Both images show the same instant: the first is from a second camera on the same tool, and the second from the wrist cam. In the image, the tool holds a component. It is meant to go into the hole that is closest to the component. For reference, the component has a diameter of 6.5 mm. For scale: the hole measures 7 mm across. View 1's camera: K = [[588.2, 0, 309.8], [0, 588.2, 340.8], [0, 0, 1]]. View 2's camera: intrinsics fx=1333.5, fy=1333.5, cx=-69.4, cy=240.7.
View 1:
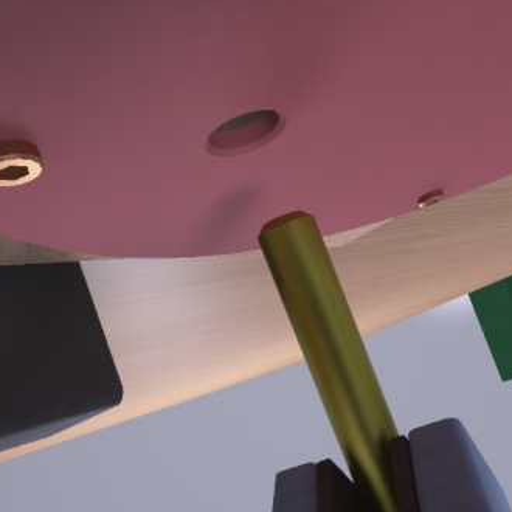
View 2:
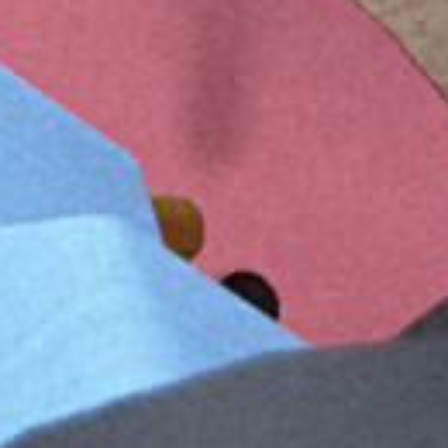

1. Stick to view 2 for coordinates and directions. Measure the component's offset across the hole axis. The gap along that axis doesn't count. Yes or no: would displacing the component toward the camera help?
Yes
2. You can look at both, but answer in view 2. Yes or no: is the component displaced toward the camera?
No
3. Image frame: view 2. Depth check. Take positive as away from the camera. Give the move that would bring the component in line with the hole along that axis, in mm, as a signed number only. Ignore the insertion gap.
-1.0
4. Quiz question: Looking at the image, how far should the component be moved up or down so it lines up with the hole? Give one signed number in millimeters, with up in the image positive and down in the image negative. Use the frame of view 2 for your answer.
-8.4 mm
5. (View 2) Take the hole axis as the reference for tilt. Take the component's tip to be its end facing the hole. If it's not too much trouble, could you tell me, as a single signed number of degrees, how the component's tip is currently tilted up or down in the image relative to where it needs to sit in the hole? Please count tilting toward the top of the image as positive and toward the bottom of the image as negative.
-7.0°
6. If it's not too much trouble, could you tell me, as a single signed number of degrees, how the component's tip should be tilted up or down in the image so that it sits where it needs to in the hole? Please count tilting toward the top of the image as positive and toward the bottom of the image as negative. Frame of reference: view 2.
+7.0°
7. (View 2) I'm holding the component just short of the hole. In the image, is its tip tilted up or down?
Down
